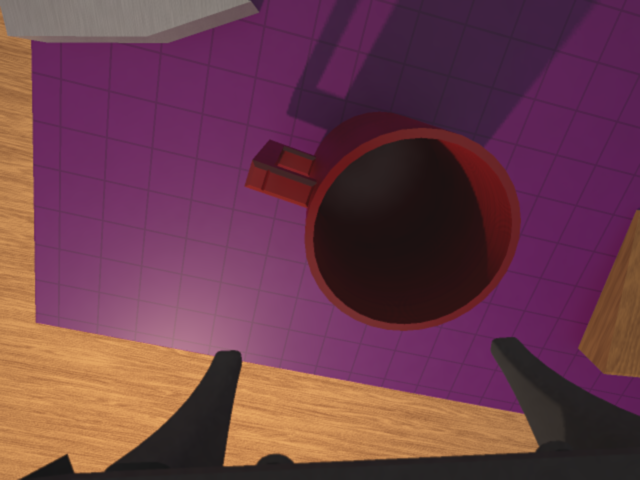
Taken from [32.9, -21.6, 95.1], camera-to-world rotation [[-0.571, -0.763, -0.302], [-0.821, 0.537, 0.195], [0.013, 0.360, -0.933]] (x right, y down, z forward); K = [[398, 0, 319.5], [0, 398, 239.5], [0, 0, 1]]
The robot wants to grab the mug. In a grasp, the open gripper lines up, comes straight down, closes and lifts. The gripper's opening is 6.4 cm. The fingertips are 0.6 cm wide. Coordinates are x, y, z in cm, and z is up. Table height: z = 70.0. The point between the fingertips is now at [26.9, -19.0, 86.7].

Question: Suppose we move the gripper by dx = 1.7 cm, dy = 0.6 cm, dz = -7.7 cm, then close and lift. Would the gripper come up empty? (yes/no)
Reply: no
